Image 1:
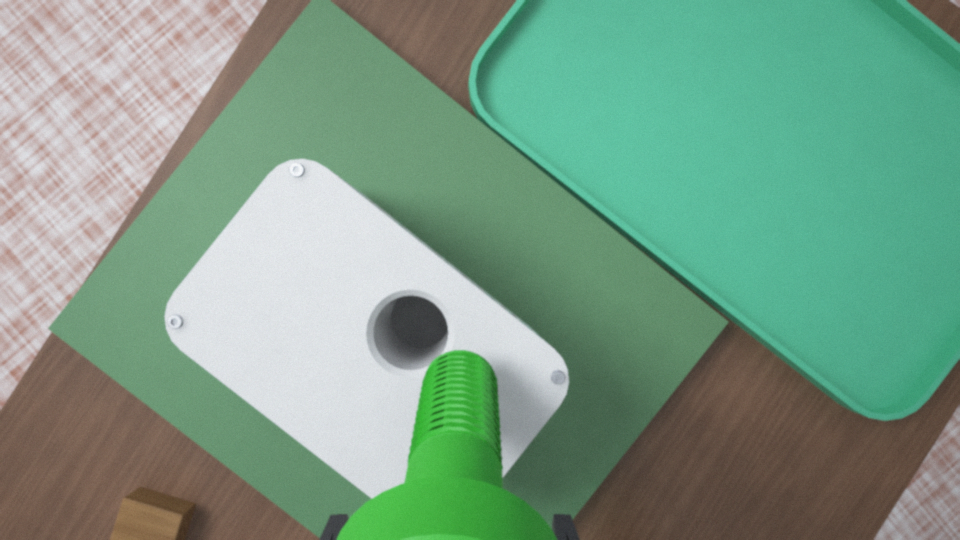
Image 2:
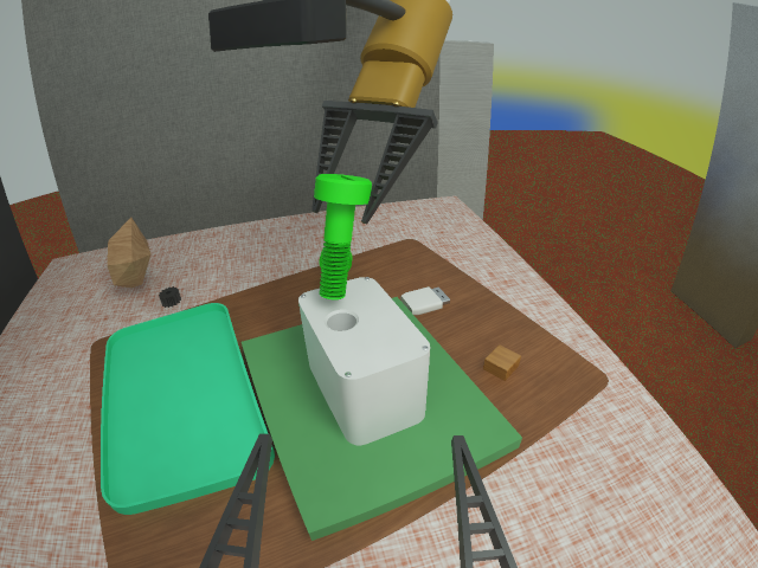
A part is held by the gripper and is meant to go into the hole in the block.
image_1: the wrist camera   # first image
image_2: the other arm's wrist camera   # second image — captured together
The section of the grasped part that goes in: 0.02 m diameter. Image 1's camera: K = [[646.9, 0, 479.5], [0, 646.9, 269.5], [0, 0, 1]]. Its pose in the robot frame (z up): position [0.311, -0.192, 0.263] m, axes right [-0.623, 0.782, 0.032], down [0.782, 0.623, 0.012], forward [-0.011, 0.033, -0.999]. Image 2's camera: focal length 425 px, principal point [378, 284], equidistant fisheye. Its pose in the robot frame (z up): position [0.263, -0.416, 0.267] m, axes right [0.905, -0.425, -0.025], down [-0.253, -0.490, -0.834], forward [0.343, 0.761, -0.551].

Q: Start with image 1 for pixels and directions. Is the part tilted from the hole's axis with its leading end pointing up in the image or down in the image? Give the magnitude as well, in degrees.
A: Up, 16°
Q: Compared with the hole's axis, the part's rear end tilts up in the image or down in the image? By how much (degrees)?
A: Down, 16°
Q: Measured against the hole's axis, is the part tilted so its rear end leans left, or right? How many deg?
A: Left, 2°
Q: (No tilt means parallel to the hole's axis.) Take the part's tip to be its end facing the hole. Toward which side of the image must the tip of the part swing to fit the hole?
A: Left
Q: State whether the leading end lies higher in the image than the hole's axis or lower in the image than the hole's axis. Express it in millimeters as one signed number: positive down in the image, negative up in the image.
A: 11.9
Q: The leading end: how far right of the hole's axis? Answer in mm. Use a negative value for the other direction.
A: 13.9
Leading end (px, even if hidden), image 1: [460, 382]
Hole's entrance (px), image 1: [410, 333]
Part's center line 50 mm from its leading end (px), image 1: [452, 500]
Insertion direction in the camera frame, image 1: [-0.03, -0.01, 1.00]
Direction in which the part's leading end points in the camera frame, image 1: [0.00, -0.28, 0.96]
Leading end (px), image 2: [332, 295]
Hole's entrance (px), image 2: [341, 320]
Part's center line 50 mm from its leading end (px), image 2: [338, 227]
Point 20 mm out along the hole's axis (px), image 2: [339, 296]
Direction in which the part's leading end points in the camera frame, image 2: [-0.13, 0.93, 0.34]
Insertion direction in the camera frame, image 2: [0.02, 0.83, 0.55]
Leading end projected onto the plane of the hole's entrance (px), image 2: [333, 306]
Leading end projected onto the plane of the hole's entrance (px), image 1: [460, 375]
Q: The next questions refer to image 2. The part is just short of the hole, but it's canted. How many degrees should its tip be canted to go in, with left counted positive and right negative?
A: -10°
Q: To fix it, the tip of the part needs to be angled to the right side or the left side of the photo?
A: It needs to be angled to the right side.
